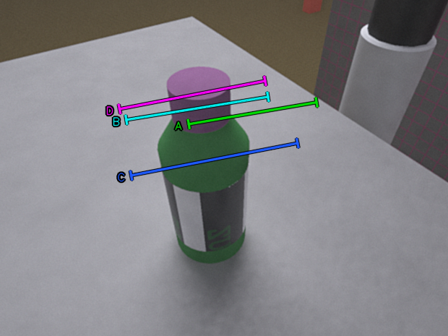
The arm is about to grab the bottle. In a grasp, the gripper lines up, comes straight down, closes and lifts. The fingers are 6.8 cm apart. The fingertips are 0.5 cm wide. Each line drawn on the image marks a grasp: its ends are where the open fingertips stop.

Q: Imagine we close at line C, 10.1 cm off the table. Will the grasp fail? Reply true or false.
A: true
